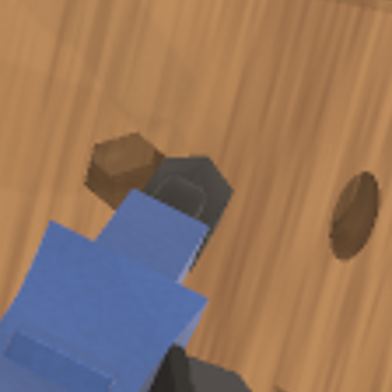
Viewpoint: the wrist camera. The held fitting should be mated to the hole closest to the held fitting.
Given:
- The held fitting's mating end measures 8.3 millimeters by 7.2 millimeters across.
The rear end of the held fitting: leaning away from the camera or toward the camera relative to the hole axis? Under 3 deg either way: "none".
Toward

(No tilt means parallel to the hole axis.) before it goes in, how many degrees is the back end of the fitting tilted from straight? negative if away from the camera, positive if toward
+8.3°

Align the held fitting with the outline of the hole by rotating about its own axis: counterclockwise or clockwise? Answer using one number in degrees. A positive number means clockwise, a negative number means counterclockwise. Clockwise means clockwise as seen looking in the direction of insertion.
-9.5

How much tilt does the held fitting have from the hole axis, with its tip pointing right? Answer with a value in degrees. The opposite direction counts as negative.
15.8

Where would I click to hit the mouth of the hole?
x=126, y=172

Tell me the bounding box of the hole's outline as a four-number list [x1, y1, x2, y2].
[85, 133, 168, 210]

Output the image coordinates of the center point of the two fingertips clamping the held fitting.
x=19, y=373

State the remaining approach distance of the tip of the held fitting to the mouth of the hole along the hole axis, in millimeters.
7.2 mm

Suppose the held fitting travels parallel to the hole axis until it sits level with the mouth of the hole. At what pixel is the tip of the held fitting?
x=184, y=162
